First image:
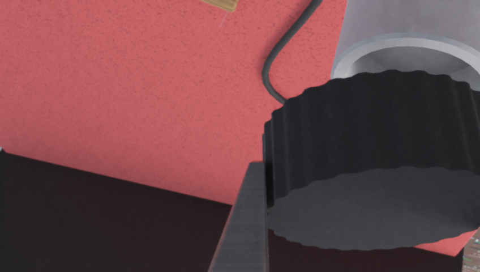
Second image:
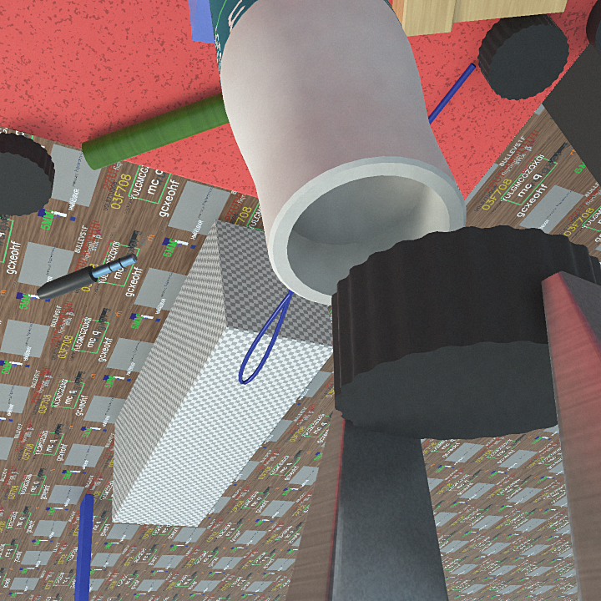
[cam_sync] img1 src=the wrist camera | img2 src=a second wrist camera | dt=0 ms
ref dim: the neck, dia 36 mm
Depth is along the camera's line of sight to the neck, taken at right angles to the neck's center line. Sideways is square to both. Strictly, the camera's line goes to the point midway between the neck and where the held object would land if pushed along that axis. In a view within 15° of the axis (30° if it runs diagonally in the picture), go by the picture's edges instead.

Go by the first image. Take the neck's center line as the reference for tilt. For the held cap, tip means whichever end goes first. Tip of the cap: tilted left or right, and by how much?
Left by 16°
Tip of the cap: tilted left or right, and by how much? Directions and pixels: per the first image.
Left by 16°
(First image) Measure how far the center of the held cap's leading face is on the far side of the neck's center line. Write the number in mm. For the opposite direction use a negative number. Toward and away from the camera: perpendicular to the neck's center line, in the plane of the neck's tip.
-9
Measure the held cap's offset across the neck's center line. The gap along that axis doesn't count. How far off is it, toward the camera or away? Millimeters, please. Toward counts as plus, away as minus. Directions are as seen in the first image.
+9 mm
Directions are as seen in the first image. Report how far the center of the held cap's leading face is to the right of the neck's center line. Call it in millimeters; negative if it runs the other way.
-6
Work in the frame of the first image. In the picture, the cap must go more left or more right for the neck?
More right
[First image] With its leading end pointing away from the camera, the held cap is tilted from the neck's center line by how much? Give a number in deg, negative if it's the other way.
-3
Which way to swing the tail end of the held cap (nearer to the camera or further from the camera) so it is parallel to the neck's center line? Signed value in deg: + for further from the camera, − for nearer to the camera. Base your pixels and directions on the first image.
-3
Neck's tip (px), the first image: (412, 90)
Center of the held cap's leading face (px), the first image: (371, 132)
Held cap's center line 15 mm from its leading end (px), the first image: (381, 206)
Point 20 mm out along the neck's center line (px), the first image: (399, 171)
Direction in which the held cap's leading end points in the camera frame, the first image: [0.00, -0.88, 0.47]
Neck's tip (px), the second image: (368, 242)
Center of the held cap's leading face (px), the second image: (462, 299)
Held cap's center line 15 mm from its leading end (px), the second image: (474, 388)
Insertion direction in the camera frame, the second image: [-0.15, -0.74, 0.65]
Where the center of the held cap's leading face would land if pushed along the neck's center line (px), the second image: (431, 225)
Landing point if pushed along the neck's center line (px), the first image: (385, 59)
